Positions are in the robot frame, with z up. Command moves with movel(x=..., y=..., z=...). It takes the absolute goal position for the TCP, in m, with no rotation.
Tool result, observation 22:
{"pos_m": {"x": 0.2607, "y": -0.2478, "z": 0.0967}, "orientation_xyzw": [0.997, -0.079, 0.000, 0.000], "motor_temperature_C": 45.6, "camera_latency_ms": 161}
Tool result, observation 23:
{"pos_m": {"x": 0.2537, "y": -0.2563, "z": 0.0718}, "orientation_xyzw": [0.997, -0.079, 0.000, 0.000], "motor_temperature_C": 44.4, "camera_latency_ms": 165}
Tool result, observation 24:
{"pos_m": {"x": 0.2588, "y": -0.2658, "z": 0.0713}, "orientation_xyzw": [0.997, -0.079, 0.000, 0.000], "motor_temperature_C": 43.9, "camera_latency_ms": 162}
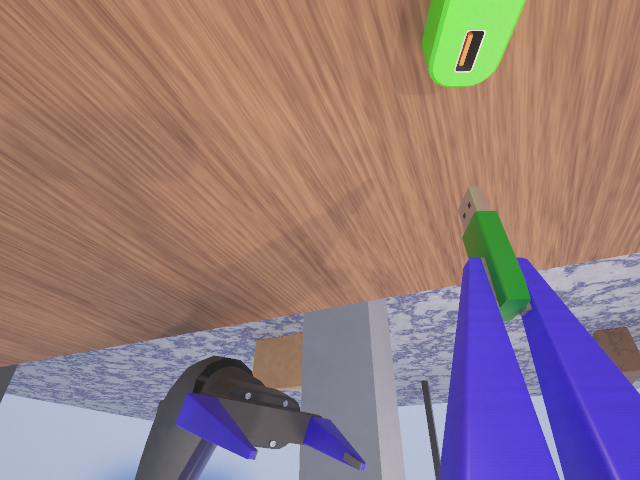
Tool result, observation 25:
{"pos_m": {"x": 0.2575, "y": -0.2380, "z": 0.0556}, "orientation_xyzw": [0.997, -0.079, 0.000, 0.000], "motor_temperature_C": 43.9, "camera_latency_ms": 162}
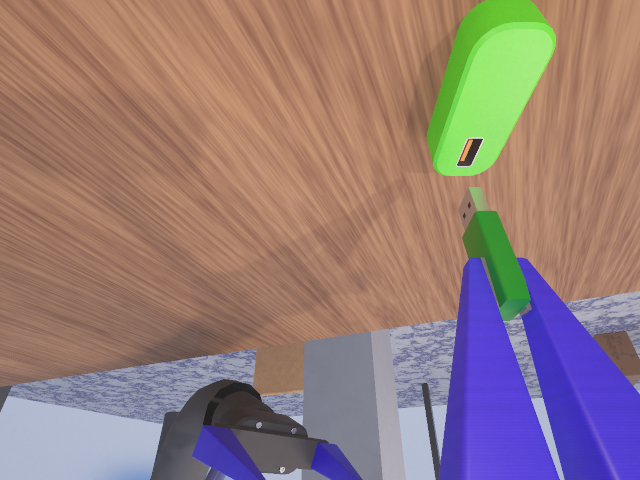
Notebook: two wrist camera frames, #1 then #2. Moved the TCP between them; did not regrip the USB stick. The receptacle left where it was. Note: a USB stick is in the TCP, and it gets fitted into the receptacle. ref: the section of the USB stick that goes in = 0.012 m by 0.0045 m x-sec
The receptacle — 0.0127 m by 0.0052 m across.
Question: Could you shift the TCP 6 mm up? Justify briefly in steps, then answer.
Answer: Now at {"x": 0.2575, "y": -0.2380, "z": 0.0556}
Move by {"x": 0.0000, "y": 0.0000, "z": 0.0060}
x: 0.2575 + 0.0000 = 0.2575
y: -0.2380 + 0.0000 = -0.2380
z: 0.0556 + 0.0060 = 0.0616
Answer: movel(x=0.2575, y=-0.2380, z=0.0616)

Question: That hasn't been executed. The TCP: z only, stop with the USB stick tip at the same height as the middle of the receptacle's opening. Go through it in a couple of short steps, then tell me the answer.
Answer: Now at {"x": 0.2575, "y": -0.2380, "z": 0.0556}
Move by {"x": 0.0000, "y": 0.0000, "z": -0.0129}
x: 0.2575 + 0.0000 = 0.2575
y: -0.2380 + 0.0000 = -0.2380
z: 0.0556 - 0.0129 = 0.0427
Answer: movel(x=0.2575, y=-0.2380, z=0.0427)

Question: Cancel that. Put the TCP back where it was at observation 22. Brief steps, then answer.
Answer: Now at {"x": 0.2575, "y": -0.2380, "z": 0.0556}
Move by {"x": 0.0032, "y": -0.0098, "z": 0.0411}
x: 0.2575 + 0.0032 = 0.2607
y: -0.2380 - 0.0098 = -0.2478
z: 0.0556 + 0.0411 = 0.0967
Answer: movel(x=0.2607, y=-0.2478, z=0.0967)
